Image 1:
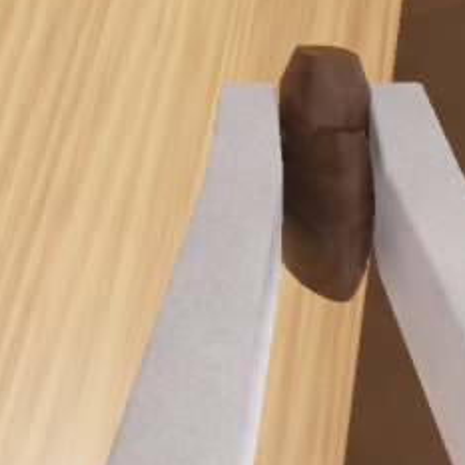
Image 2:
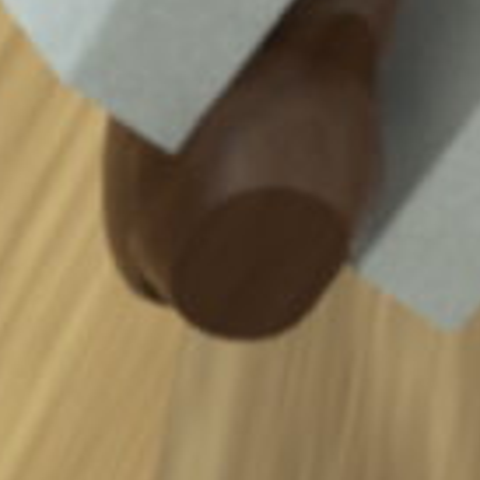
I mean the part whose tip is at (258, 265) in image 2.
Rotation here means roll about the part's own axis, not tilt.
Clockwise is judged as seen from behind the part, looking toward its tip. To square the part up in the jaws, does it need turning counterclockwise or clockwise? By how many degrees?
14° counterclockwise
